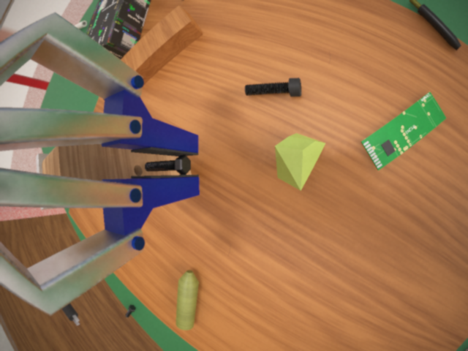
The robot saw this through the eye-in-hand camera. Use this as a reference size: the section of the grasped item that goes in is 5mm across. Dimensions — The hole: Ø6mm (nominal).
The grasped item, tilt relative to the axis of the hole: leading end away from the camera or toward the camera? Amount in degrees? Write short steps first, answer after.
Leading end at x=147, y=166
20 mm back along its center line: x=178, y=165
If it were straight, that would be at x=177, y=154
The difference has a component of 2.1 px toward the camera
At about 1.23 px/mm, that's 2.1 / 1.23 = 1.7 mm
Its rear end leans asin(1.7 / 20) = 5° that way, so its leading end points away from the camera
Answer: Away, 5°
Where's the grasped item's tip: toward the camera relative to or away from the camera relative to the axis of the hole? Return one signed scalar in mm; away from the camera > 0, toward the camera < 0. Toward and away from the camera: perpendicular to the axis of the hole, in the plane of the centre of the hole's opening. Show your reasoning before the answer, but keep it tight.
Leading end at x=147, y=166, hole at x=138, y=170
Gap along the axis ≈ 6.8 mm
Pushed straight in, it lands at x=139, y=170
Its miss has a component of 0.8 px away from the camera
Scale that way ≈ 1.31 px/mm
Offset = 0.8 / 1.31 = 0.6 mm
Answer: 0.6
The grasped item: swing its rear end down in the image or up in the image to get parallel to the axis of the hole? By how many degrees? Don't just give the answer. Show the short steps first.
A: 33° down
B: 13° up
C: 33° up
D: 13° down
Leading end at x=147, y=166
20 mm back along its center line: x=178, y=165
If it were straight, that would be at x=177, y=154
The difference has a component of 9.9 px down in the image
At about 2.19 px/mm, that's 9.9 / 2.19 = 4.5 mm
Its rear end leans asin(4.5 / 20) = 13° that way, so its leading end points up in the image
Answer: B
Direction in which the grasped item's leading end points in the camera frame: [-0.91, 0.02, 0.40]
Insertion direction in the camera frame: [-0.89, 0.26, 0.37]
